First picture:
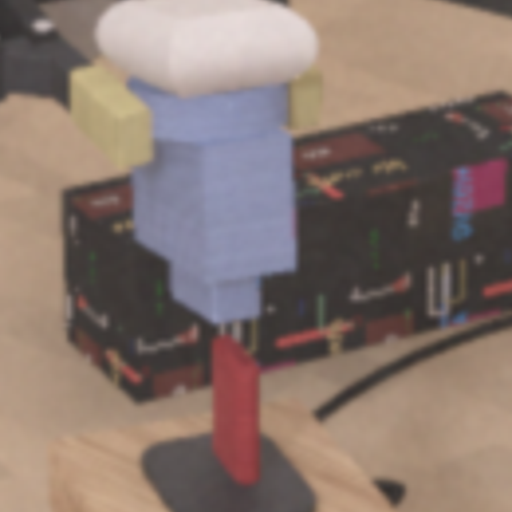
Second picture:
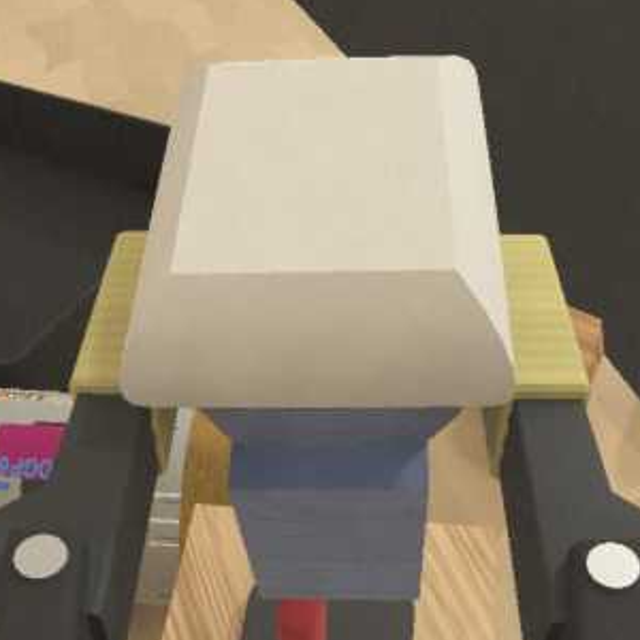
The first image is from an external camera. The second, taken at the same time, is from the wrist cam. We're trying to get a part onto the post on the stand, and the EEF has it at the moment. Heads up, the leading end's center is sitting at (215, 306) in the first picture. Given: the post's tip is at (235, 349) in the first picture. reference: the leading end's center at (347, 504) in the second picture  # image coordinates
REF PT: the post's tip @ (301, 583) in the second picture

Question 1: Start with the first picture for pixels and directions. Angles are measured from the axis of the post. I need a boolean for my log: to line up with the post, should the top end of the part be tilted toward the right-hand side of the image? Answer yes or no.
yes
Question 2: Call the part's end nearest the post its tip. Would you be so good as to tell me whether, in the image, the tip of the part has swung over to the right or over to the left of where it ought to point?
It has swung 2° over to the right.
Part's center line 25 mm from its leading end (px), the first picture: (211, 206)
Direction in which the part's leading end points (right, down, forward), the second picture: [0.11, 0.64, 0.76]
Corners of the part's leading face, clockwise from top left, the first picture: (171, 296), (215, 288), (261, 316), (215, 324)
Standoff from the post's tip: 16.0 mm
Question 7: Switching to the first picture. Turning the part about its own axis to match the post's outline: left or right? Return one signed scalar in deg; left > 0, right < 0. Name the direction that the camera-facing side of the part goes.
4
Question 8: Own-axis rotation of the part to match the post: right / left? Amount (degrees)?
4° left
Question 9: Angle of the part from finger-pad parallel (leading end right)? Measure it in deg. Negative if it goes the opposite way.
-3
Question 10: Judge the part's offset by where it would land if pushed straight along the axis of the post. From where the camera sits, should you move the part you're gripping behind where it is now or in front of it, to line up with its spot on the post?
Behind
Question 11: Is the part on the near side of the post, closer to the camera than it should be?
Yes
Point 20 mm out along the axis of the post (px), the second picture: (297, 516)
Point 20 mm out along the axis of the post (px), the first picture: (234, 276)
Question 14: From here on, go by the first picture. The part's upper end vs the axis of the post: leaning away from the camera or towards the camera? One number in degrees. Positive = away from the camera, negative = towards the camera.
9
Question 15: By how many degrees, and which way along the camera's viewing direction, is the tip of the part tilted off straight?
9° toward the camera
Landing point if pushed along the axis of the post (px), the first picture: (216, 365)
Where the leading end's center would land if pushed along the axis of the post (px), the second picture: (346, 558)
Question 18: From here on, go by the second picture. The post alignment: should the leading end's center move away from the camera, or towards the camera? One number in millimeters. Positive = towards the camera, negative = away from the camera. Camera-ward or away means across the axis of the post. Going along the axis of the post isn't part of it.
4.9
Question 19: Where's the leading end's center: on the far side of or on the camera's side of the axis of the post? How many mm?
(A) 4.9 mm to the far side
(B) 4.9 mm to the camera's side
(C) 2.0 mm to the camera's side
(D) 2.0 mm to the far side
A
